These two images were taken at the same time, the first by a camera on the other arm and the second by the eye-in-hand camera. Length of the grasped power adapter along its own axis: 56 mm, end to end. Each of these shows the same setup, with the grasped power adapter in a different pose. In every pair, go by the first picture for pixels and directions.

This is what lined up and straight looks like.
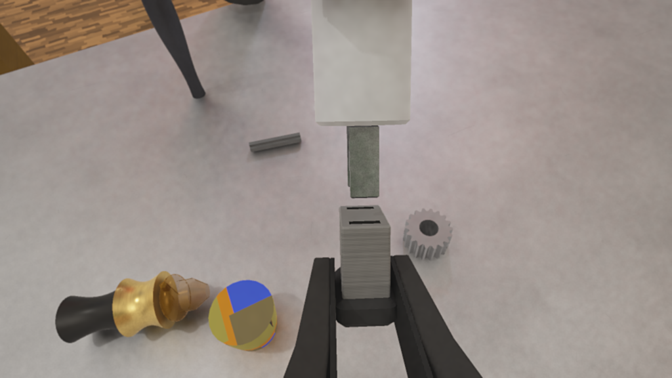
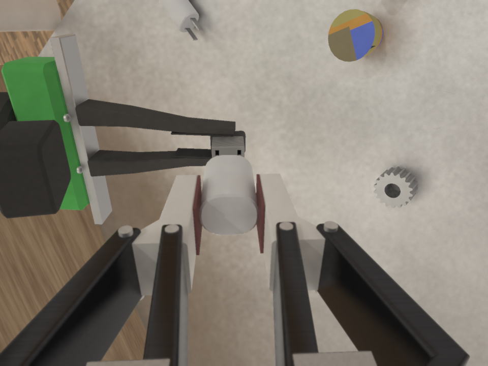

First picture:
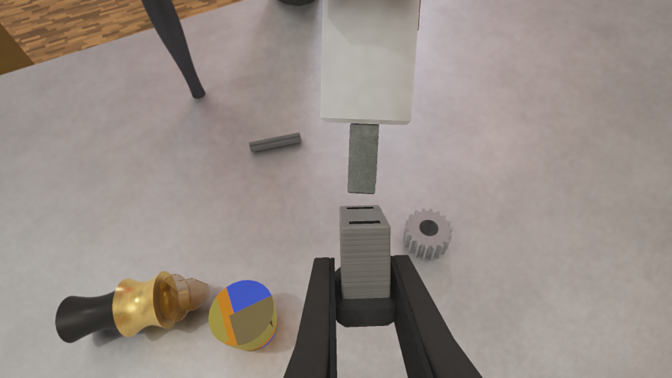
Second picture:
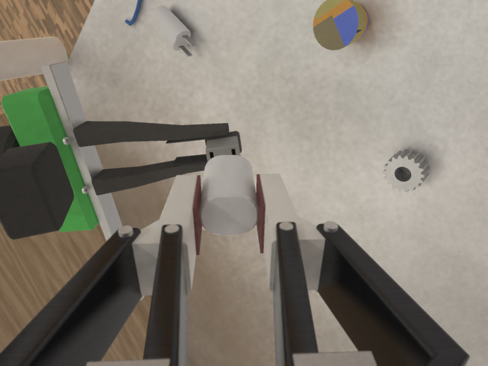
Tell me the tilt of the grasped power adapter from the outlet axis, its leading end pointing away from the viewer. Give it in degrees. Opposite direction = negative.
0

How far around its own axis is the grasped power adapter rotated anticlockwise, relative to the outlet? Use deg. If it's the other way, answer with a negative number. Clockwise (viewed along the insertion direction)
-8

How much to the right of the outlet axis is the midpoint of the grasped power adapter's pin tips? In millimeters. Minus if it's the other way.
0

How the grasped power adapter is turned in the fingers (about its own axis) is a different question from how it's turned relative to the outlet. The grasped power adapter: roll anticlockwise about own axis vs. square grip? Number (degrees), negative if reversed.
0

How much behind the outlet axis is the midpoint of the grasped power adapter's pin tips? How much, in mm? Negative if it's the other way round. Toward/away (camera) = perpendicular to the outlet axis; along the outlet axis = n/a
+3

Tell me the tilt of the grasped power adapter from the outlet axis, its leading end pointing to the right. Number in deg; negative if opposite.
-3

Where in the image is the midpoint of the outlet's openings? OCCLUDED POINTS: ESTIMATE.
(362, 214)

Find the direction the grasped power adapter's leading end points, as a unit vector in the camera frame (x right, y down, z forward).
[-0.03, 0.98, 0.19]
